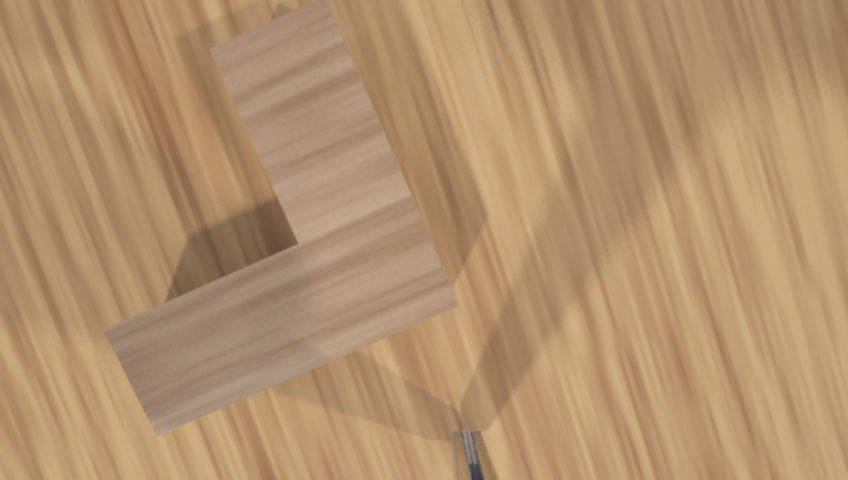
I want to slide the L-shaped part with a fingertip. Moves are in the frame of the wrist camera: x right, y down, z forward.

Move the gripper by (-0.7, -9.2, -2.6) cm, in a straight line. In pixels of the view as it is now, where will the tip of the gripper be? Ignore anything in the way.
(443, 50)

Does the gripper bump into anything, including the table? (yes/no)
yes

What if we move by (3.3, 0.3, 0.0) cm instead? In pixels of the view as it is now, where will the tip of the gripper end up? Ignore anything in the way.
(592, 456)
